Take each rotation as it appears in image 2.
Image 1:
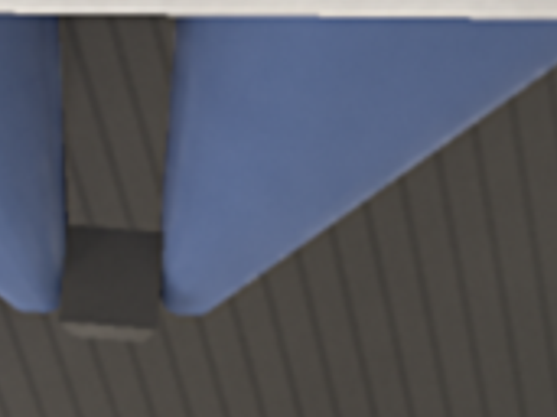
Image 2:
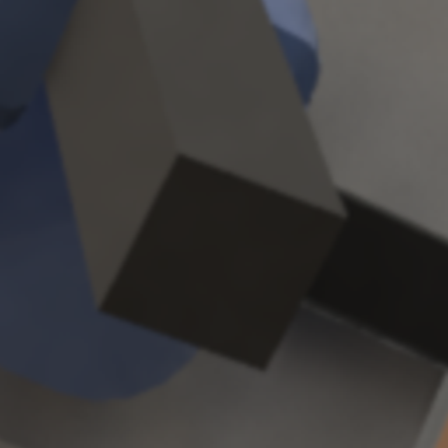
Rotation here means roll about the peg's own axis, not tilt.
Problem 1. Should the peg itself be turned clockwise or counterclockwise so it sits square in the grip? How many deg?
clockwise, 4°

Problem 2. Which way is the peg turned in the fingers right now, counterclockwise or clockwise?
counterclockwise
